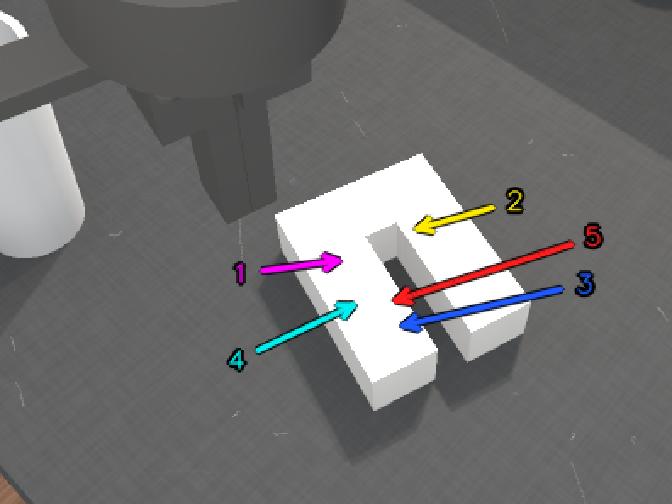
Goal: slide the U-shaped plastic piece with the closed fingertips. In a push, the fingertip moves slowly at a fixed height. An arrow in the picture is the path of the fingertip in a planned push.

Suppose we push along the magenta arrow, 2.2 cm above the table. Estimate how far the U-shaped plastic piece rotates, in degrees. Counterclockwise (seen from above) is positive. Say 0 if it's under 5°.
0
